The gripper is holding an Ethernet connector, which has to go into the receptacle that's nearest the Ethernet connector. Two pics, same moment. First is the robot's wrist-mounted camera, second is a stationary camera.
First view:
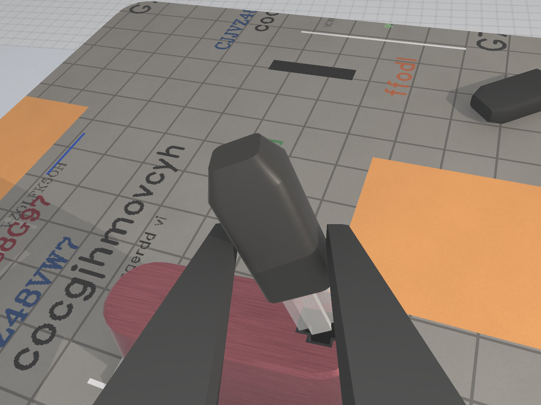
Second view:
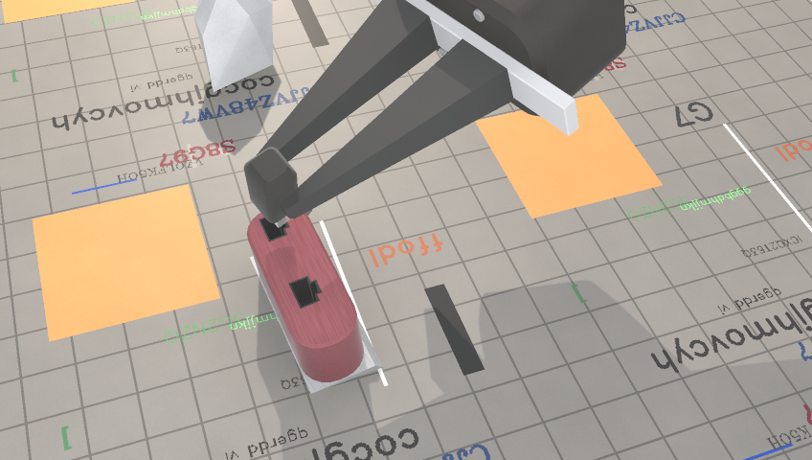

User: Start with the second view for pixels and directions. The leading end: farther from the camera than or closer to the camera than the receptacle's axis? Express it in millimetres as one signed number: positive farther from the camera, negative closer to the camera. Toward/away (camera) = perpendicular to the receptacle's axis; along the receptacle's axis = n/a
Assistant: 0
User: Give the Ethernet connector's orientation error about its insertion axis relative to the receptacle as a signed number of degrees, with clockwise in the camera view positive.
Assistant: -15°
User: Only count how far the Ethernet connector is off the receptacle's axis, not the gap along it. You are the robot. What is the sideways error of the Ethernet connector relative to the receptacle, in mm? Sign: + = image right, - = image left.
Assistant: +3 mm
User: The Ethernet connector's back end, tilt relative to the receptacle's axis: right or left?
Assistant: Right
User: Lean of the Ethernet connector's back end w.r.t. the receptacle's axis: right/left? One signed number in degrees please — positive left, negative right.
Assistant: -2
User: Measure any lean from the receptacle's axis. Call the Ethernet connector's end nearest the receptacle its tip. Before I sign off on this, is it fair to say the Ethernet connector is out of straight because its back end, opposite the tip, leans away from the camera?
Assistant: No
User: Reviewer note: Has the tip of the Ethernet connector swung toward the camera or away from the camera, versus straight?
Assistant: The tip has swung 20° away from the camera.
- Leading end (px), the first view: (321, 315)
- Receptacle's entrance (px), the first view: (323, 324)
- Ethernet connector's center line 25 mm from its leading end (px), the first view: (284, 245)
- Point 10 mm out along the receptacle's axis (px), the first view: (324, 301)
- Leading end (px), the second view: (276, 213)
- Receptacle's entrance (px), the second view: (273, 227)
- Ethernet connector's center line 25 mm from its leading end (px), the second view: (273, 191)
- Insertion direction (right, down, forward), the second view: [0.06, 0.60, 0.79]
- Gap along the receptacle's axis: 8 mm
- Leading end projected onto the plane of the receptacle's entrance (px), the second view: (279, 224)
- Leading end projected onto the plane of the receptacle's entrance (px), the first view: (320, 333)
